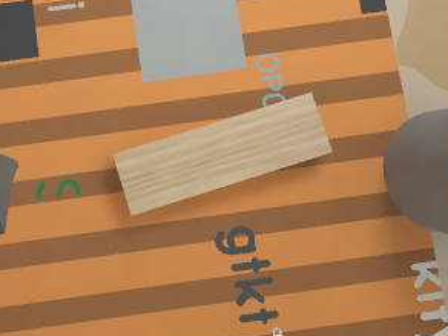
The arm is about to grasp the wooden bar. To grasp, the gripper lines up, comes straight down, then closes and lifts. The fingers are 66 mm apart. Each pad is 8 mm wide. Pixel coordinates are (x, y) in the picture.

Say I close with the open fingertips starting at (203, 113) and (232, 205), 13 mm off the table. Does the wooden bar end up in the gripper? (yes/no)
yes
